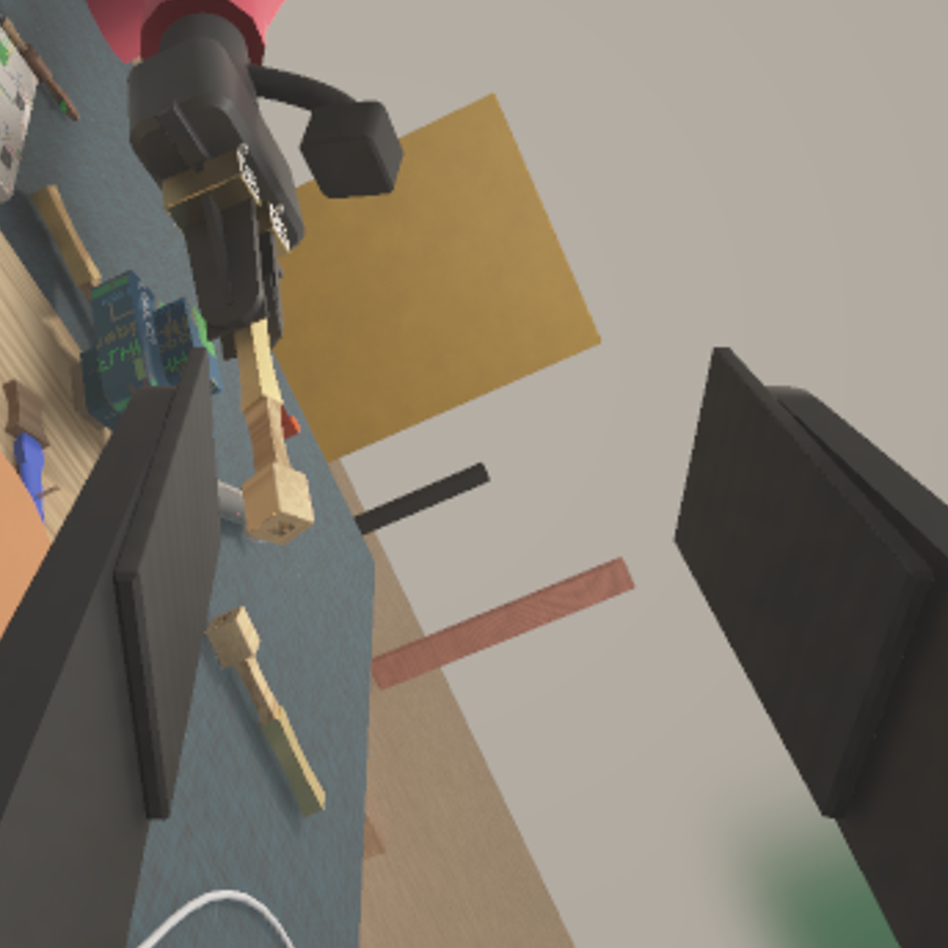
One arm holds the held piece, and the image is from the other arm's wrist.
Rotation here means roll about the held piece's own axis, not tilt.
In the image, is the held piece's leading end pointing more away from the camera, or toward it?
Toward
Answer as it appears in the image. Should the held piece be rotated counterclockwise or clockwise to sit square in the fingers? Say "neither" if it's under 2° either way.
Clockwise
